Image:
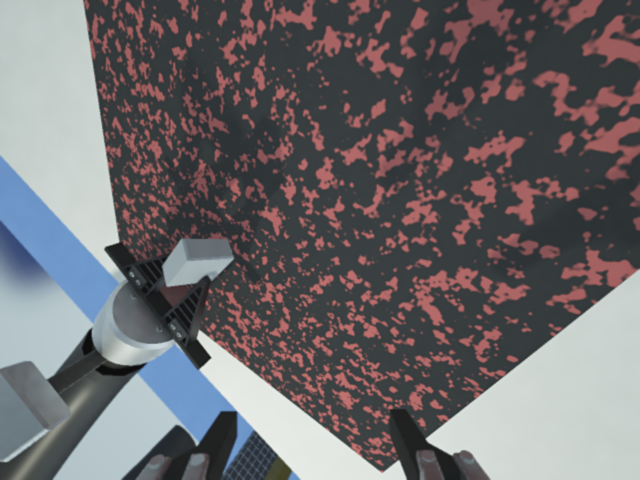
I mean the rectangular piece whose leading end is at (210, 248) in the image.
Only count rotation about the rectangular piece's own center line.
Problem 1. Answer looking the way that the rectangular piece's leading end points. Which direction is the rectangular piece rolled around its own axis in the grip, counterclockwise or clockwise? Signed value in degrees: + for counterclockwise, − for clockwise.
24
